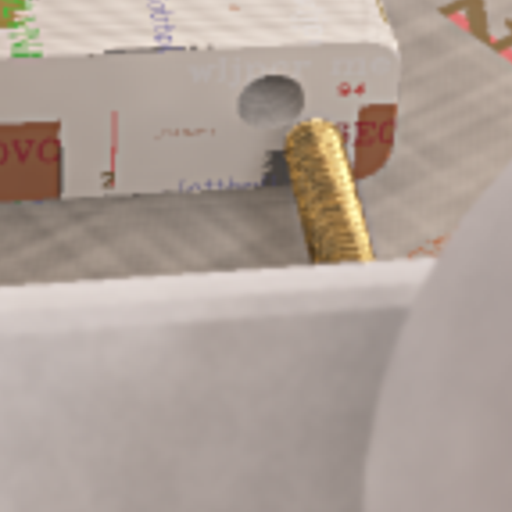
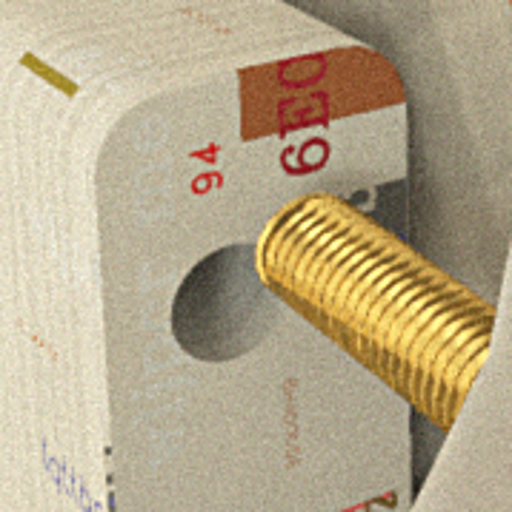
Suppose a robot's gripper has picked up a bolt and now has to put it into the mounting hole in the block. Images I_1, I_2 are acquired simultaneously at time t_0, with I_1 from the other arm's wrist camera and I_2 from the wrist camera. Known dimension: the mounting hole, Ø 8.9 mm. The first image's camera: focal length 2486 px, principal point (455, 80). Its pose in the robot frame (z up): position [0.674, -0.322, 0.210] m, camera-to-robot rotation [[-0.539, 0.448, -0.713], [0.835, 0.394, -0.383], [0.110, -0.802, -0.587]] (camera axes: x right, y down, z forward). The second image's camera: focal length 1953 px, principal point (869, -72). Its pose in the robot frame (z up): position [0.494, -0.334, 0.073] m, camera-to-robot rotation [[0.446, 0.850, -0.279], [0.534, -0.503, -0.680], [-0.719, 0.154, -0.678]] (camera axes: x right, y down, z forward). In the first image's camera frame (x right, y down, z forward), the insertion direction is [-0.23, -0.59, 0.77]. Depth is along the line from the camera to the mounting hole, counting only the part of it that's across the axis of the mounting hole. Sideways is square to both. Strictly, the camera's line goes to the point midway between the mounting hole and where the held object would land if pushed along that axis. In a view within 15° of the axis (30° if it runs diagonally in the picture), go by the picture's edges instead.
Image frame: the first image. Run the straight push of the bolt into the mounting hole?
Not yet. Shift the bolt 3.8 mm left and 5.0 mm towards the camera. Then push it straight in.
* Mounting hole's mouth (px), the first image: (271, 102)
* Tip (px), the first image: (313, 142)
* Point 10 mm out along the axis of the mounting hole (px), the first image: (284, 150)
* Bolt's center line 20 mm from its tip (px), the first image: (337, 240)
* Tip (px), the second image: (306, 243)
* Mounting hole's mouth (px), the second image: (231, 302)
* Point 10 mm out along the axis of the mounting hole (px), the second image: (302, 356)
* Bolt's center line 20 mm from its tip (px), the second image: (462, 362)
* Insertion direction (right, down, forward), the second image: [-0.69, -0.23, 0.68]
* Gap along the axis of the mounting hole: 4.1 mm
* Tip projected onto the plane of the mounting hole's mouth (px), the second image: (277, 223)
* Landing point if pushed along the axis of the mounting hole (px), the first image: (307, 122)
